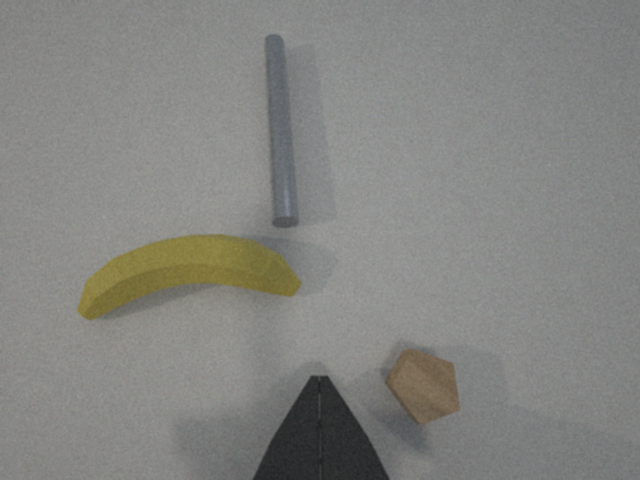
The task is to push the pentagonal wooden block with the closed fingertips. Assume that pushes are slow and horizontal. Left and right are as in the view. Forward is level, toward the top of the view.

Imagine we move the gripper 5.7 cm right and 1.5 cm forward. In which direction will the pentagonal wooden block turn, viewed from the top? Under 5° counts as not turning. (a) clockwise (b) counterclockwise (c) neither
a
